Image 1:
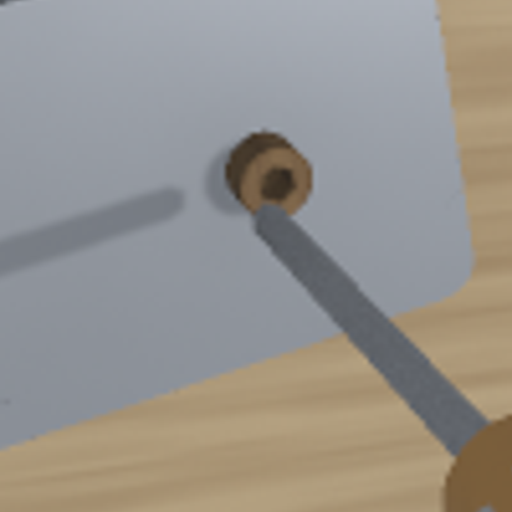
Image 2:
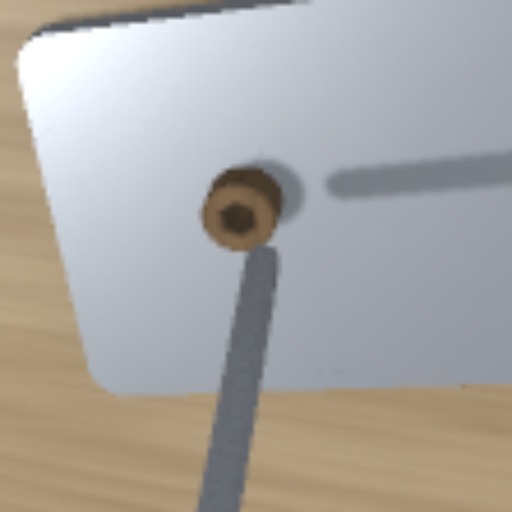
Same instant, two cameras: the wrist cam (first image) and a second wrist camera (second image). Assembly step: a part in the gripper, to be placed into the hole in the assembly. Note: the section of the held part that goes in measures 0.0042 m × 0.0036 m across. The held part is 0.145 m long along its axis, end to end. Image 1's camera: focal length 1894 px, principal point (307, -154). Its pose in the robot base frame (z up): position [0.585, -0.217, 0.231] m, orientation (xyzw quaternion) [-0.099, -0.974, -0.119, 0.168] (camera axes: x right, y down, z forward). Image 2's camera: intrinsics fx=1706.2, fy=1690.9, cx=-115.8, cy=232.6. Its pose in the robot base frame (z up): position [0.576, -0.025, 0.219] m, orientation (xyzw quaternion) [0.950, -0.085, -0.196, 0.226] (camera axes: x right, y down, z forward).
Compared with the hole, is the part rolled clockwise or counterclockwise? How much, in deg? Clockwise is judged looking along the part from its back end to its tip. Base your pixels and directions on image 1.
Can't tell exactly from this view: somewhere between 19 degrees clockwise and 18 degrees counterclockwise. A closer look or another angle would help.
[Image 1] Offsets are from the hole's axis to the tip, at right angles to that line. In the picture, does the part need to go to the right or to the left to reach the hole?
It needs to go to the right.
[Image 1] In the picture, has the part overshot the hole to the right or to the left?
It has overshot to the left.
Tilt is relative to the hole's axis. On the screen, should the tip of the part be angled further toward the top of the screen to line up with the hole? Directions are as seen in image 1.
Yes
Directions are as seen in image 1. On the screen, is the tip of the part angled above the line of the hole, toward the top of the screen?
No
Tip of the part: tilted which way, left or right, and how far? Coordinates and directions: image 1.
3° to the right
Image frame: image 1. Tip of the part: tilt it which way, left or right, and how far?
3° to the left
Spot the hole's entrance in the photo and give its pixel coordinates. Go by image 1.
(277, 185)
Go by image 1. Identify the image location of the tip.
(267, 218)
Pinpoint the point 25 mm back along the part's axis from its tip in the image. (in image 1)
(334, 291)
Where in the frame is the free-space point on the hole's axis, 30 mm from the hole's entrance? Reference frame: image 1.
(373, 288)
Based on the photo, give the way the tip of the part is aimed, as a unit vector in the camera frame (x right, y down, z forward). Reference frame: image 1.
[-0.30, -0.11, 0.95]
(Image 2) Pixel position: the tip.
(263, 256)
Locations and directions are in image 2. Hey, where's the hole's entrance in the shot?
(238, 220)
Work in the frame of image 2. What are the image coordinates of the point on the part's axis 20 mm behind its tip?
(245, 356)
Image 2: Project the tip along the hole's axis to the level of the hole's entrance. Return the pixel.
(274, 223)
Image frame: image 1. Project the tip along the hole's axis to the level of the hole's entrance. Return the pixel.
(242, 190)
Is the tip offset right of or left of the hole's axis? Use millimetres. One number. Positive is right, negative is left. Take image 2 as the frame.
4.3
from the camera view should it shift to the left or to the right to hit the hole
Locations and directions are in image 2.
to the left
